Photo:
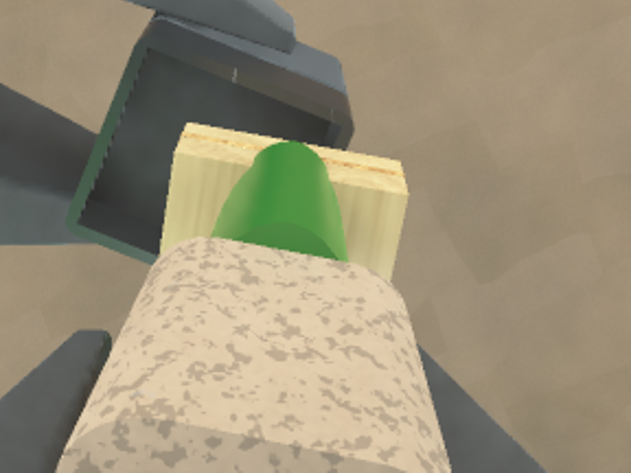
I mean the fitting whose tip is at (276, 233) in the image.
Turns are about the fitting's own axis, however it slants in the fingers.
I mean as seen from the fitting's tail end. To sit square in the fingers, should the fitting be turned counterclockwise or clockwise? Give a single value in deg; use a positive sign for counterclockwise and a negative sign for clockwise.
7
